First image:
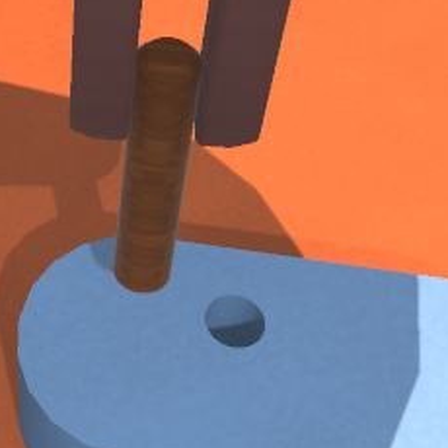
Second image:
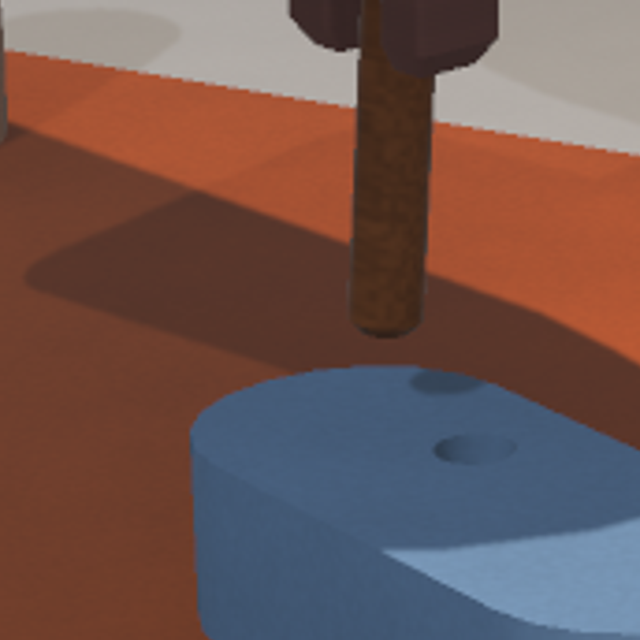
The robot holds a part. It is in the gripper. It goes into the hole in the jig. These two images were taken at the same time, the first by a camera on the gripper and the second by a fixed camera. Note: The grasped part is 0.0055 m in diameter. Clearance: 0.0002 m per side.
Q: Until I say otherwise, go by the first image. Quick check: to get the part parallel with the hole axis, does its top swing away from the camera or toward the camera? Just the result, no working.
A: toward
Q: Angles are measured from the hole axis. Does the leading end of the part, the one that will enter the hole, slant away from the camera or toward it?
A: toward
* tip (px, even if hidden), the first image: (140,275)
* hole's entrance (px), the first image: (234,320)
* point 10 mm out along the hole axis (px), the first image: (249,262)
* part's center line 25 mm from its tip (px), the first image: (166,78)
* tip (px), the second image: (385,330)
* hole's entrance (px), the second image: (474,448)
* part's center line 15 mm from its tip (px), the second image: (393,130)
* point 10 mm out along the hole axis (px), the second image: (471,317)
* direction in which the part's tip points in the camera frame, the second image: [-0.08, 0.97, 0.24]
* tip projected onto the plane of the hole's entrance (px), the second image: (387,413)
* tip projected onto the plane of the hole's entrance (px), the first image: (136,312)
